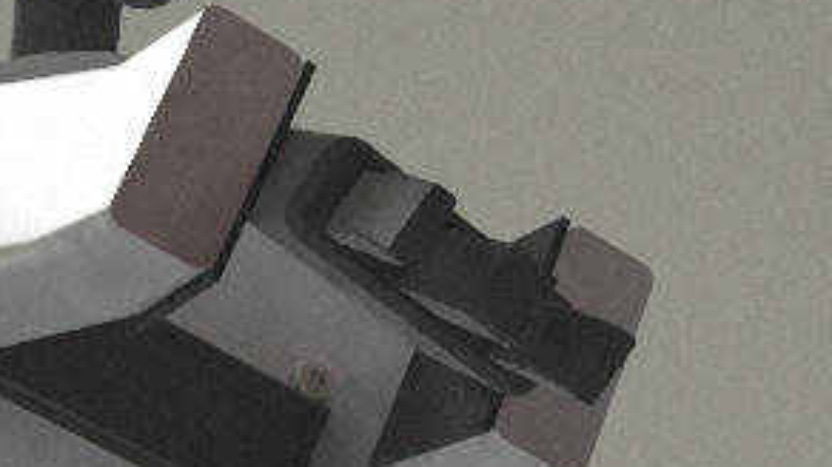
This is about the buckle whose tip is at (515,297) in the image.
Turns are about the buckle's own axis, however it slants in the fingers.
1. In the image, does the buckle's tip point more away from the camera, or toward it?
Toward

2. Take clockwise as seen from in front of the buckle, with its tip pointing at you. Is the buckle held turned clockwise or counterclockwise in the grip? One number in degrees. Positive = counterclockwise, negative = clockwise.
-7
